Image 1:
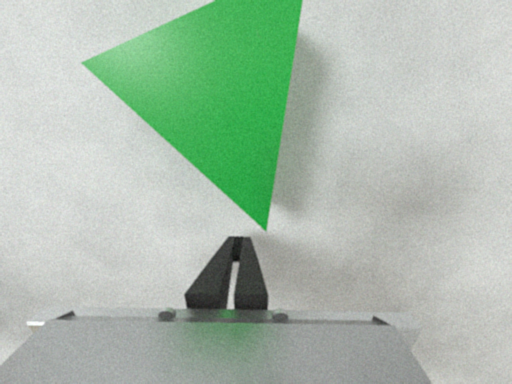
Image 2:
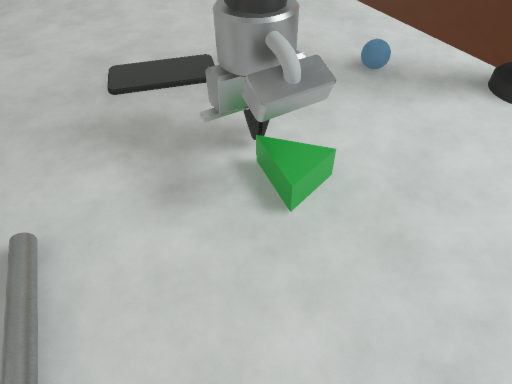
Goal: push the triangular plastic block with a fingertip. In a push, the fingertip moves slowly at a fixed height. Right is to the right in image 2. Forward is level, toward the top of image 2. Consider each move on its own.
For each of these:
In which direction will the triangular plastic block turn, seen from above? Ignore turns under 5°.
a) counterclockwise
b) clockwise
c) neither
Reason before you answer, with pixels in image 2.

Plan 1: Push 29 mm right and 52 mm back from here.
Center of mass: (293, 168)
Path: (257, 137) to (286, 168)
Looking along the push, its line passes 3 mm right of the center of mass.
The fingertip meets that side 46° from head-on, so it slides along it, and the force ends up right of the center of mass.
That turns it counterclockwise.
Answer: a

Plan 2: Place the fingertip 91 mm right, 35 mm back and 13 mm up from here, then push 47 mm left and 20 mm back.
Center of mass: (293, 168)
Path: (346, 147) to (302, 161)
Looking along the push, its line passes 1 mm left of the center of mass.
The fingertip meets that side 50° from head-on, so it slides along it, and the force ends up left of the center of mass.
That turns it clockwise.
Answer: b

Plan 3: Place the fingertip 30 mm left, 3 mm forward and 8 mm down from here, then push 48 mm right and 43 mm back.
Center of mass: (293, 168)
Path: (231, 141) to (275, 166)
Looking along the push, its line passes 2 mm left of the center of mass.
That leaves almost no lever to turn it.
Answer: c

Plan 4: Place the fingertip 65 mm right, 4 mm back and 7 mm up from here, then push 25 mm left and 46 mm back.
Center of mass: (293, 168)
Path: (317, 134) to (297, 161)
The line of the push goes through the center of mass.
That leaves almost no lever to turn it.
Answer: c
